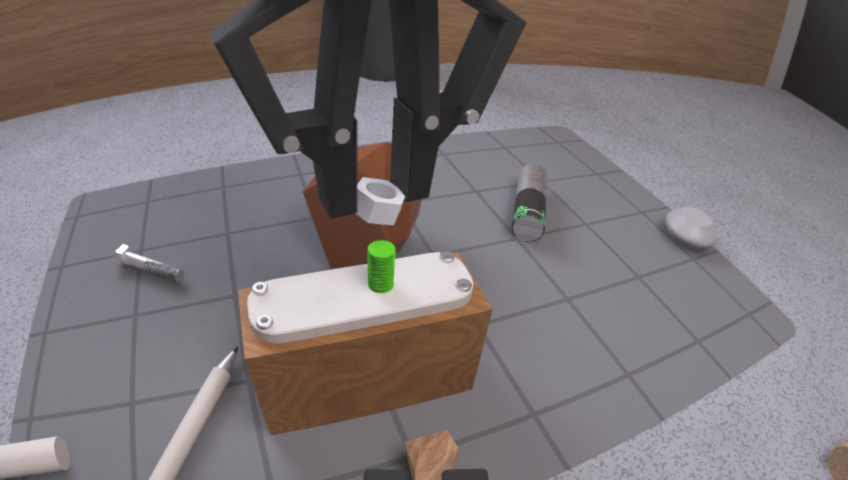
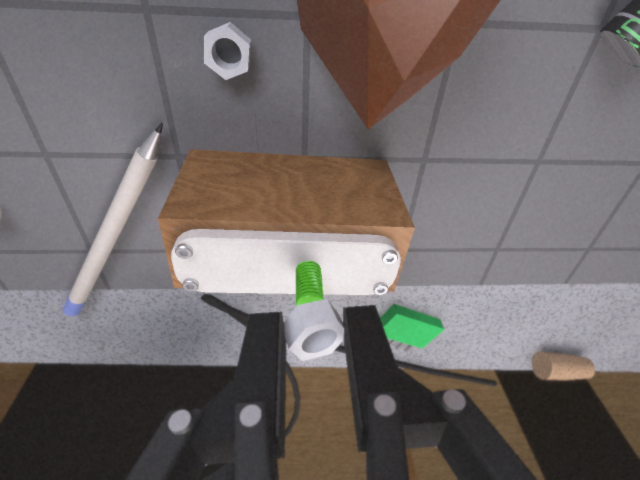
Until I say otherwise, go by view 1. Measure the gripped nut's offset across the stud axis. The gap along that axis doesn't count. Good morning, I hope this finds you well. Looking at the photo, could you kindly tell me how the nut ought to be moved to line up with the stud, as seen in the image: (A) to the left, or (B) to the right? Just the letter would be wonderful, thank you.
B
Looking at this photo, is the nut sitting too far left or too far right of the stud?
It's sitting too far left.
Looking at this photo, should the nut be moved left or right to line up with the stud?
It should be moved right.
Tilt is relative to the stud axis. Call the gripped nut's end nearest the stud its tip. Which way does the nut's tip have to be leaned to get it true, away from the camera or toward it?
Away
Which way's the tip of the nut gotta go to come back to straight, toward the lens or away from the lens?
Away
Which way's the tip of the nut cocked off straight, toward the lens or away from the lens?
Toward
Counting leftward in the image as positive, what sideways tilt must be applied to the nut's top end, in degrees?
15°
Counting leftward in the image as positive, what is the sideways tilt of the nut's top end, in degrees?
-15°
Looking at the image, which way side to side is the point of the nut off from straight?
Left
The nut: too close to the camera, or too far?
Too far
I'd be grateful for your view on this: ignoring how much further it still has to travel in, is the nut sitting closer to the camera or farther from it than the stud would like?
farther
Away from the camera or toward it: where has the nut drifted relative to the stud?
Away from it
